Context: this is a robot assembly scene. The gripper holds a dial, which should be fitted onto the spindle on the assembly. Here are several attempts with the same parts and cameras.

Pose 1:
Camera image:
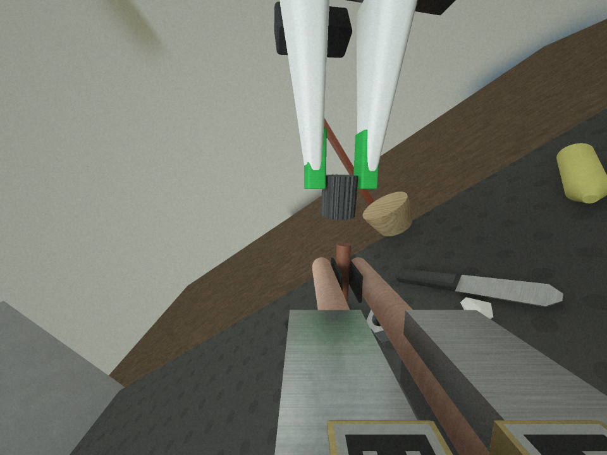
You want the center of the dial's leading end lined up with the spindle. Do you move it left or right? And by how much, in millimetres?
4 mm right

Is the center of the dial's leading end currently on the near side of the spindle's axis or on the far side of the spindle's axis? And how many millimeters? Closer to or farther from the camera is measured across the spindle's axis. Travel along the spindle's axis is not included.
1 mm to the near side

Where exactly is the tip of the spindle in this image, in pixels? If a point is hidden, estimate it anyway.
(343, 244)

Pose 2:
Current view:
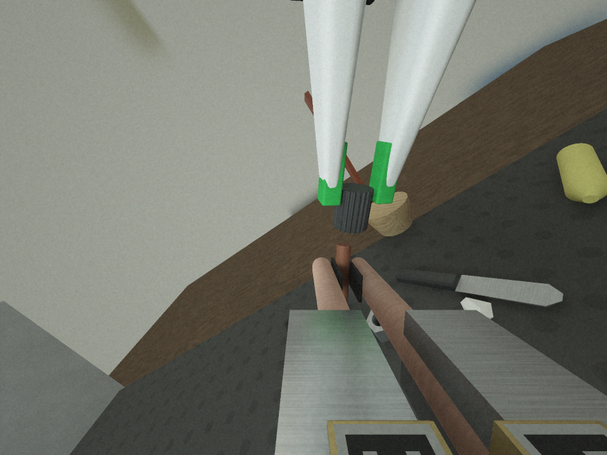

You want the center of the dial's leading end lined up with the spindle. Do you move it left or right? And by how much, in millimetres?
3 mm left

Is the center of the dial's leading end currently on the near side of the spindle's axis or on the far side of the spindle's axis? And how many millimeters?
2 mm to the near side

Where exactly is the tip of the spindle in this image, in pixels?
(343, 244)

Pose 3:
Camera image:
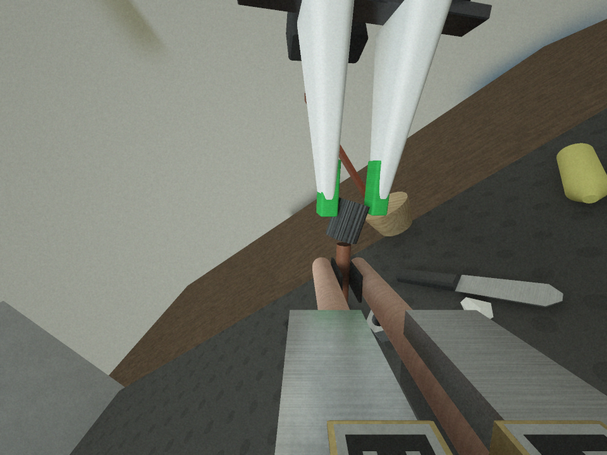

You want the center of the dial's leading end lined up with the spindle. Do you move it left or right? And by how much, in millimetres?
2 mm right

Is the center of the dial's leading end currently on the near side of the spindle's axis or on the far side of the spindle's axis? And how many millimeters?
0 mm

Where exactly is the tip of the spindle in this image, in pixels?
(343, 244)

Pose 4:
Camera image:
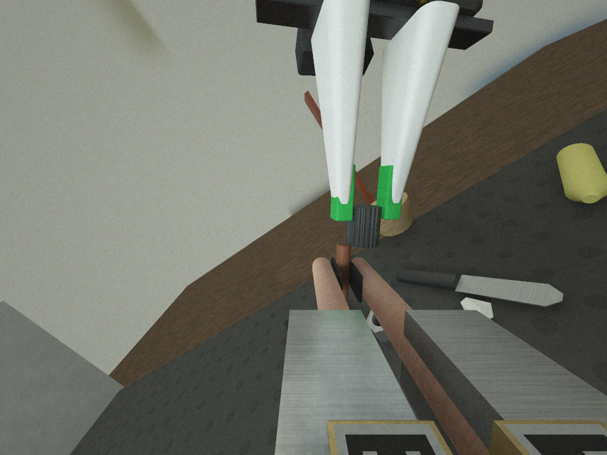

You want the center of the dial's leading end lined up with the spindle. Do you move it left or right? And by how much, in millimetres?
11 mm left

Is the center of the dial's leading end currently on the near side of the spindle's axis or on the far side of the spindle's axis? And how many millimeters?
4 mm to the far side

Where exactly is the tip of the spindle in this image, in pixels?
(343, 244)

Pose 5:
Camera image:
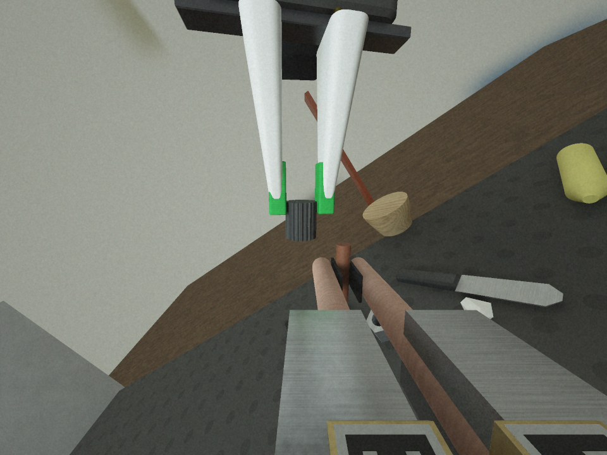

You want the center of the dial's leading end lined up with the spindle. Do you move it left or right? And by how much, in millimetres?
27 mm right

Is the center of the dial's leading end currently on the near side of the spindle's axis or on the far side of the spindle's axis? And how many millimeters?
6 mm to the far side

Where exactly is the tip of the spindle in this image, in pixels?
(343, 244)

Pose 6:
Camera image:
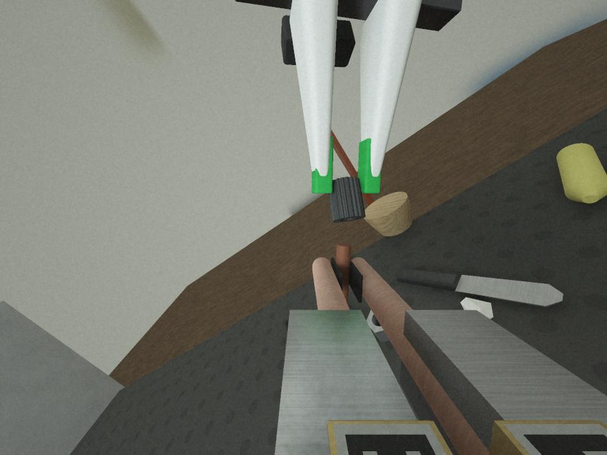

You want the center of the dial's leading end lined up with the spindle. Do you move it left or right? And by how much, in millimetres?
2 mm left

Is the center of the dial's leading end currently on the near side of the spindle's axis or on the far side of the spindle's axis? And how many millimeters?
1 mm to the far side

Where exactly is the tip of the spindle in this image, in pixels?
(343, 244)

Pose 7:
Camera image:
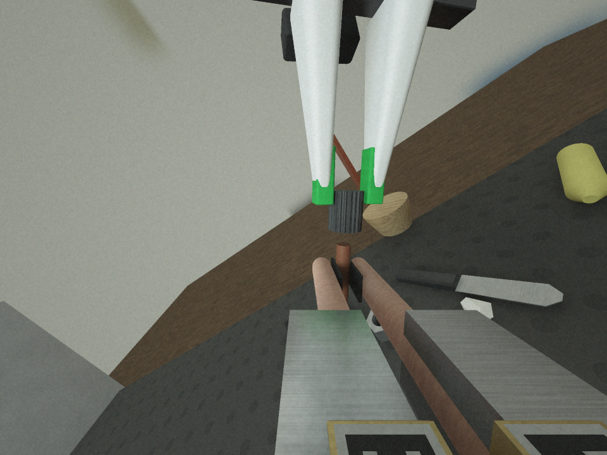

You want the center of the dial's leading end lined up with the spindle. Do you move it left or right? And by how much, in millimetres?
0 mm

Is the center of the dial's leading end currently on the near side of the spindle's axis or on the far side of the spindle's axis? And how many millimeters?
0 mm

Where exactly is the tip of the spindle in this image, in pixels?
(343, 244)

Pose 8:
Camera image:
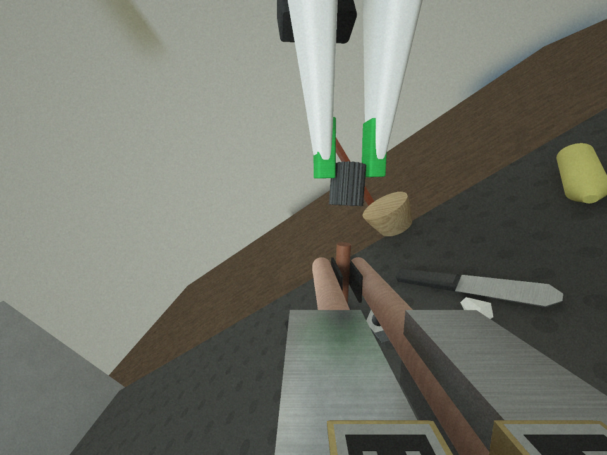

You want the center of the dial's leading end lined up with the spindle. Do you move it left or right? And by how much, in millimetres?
0 mm

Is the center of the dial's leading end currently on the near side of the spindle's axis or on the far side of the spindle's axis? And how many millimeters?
0 mm

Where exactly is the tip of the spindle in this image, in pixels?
(343, 244)
